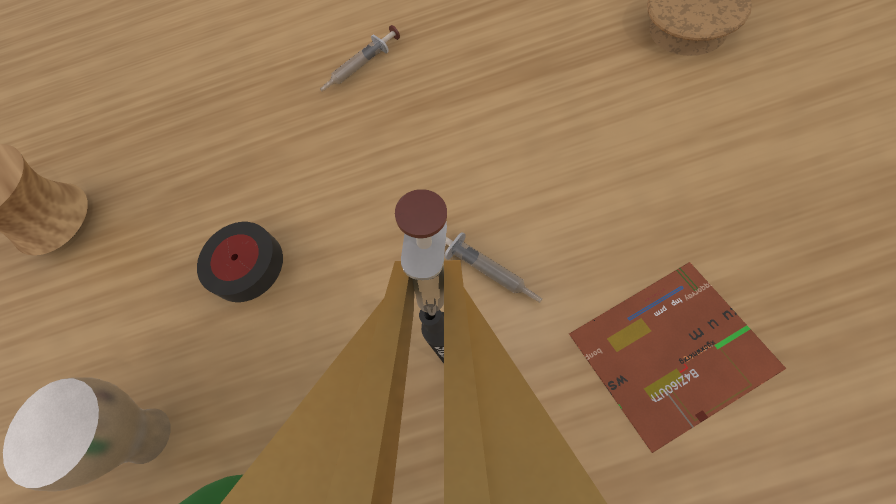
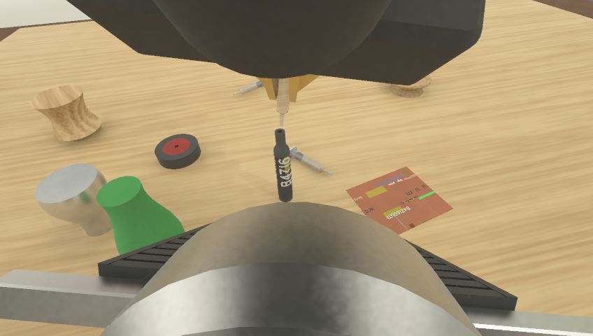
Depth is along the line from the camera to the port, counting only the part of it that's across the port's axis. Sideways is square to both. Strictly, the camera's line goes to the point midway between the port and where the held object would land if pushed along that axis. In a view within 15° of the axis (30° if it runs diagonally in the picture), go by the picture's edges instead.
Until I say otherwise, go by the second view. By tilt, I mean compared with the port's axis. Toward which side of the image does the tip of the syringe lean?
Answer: Left
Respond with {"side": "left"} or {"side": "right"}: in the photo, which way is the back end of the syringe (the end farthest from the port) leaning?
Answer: {"side": "right"}
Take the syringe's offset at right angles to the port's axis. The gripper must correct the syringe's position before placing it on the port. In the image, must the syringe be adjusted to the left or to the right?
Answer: To the left
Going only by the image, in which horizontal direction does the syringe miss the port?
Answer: Rightward
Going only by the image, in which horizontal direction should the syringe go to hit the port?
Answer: Leftward
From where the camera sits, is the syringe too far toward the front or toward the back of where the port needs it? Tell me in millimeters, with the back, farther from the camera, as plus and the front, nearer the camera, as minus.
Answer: -1 mm
